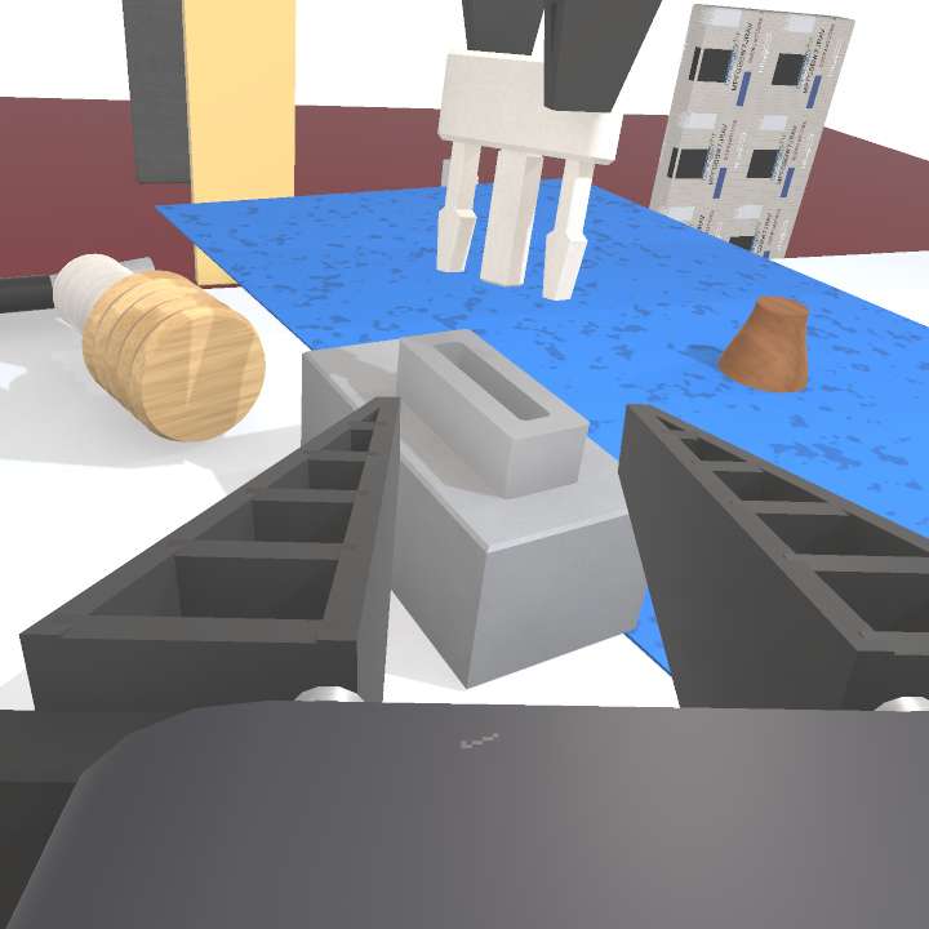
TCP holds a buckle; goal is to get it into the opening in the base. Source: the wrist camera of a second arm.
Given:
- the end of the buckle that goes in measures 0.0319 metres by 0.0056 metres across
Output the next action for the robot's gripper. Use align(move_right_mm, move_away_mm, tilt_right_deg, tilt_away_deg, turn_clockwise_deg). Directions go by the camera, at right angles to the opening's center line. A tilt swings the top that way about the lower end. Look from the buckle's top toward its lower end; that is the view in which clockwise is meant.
align(0.0, -13.7, -1, -11, 20)
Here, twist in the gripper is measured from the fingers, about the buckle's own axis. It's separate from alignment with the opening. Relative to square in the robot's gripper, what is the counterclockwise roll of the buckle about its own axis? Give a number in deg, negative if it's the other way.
+30
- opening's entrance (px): x=488, y=378
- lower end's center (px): x=501, y=283
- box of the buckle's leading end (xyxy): [435, 268, 571, 300]
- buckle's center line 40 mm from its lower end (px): x=536, y=59
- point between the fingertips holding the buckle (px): x=534, y=88
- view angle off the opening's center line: 64 degrees
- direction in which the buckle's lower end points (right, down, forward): [-0.14, 0.93, 0.34]
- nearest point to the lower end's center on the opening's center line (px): x=497, y=309
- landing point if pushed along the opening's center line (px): x=492, y=348
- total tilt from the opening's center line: 11 degrees
